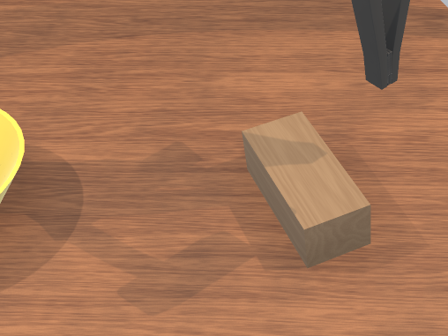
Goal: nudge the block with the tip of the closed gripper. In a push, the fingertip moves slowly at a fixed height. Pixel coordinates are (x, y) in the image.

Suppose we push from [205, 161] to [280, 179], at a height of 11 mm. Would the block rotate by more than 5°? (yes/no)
yes
